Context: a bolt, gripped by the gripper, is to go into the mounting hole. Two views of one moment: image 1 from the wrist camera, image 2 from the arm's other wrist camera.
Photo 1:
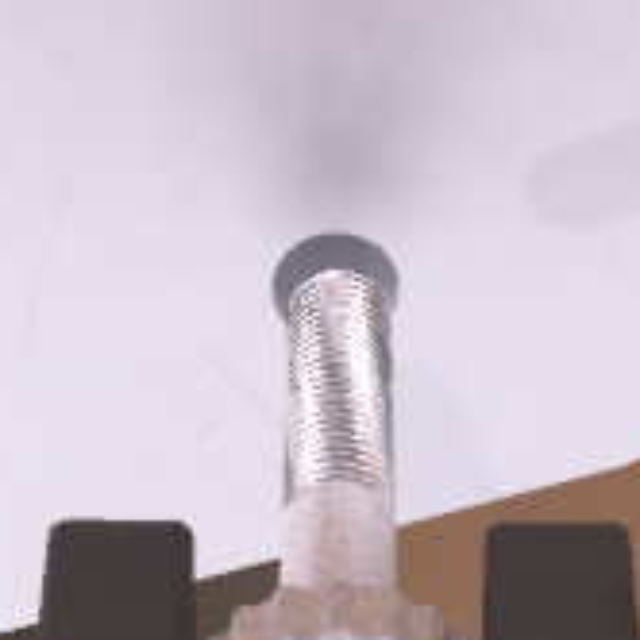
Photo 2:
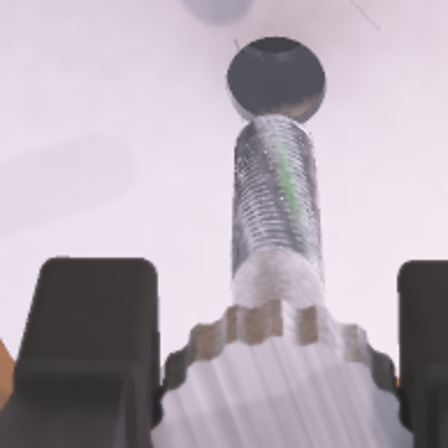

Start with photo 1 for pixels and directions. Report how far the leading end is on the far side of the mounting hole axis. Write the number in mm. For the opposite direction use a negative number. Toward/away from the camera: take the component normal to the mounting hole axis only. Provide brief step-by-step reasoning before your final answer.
Photo 1: leading end at [339, 313], mounting hole at [335, 289]
Photo 2: leading end at [274, 150], mounting hole at [276, 83]
Let g be the gap along the axis, d the offset away from photo 1's camera, and s the offset to the right in photo 1
s ≈ 0.2 mm
In photo 1 it looks 1.4 mm out along the axis: 0.48 g + 0.88 d = 1.4
In photo 2 it looks 4.8 mm out along the axis: 0.36 g - 0.93 d - 0.01 s = 4.8
Solving: g = 7.2 mm, d = -2.4 mm
Answer: -2.4
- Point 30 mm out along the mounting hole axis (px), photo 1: [332, 572]
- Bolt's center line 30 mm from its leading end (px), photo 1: [338, 611]
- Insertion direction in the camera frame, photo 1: [-0.01, -0.46, 0.89]
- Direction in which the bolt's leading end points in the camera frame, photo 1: [-0.01, -0.46, 0.89]
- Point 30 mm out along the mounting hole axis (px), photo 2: [281, 259]
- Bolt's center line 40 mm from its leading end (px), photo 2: [281, 436]
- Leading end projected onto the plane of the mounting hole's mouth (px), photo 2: [273, 113]
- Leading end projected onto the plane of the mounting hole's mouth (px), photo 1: [340, 253]
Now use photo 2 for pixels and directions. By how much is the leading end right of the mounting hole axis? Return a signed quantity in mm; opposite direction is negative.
-0.3
